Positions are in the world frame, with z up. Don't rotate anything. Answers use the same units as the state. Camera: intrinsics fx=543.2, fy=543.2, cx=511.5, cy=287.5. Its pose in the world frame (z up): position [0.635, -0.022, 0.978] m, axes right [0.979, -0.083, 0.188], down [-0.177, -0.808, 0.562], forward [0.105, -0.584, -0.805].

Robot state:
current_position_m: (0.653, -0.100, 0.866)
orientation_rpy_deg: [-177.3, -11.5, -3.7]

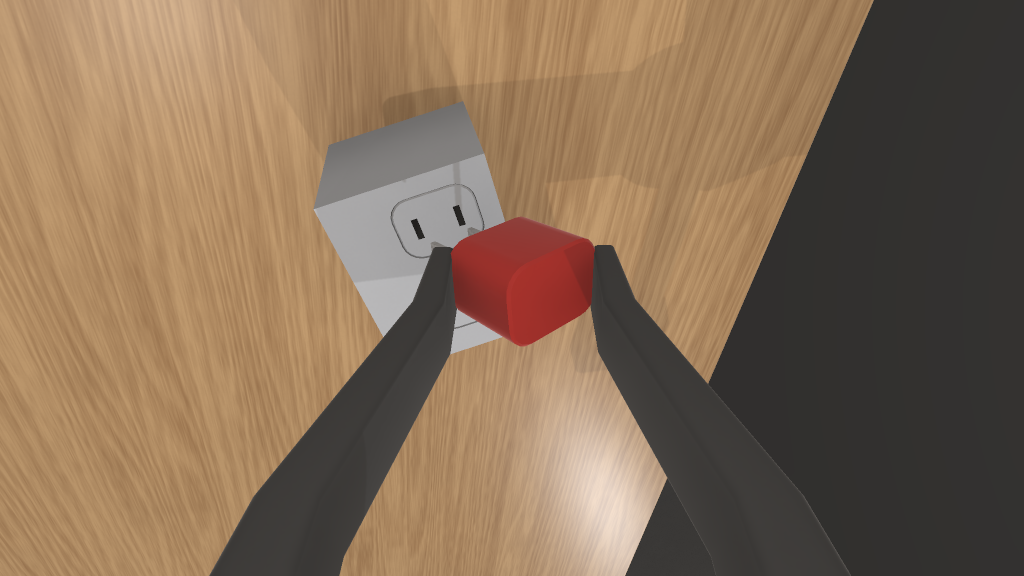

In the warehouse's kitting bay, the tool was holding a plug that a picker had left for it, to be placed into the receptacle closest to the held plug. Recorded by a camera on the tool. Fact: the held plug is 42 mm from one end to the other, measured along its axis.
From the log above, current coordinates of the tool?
(0.653, -0.100, 0.866)

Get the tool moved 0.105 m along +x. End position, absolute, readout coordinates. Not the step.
(0.758, -0.100, 0.866)

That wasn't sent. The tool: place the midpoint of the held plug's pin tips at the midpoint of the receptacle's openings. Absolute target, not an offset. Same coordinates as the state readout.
(0.650, -0.096, 0.859)

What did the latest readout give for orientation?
[-177.3, -11.5, -3.7]
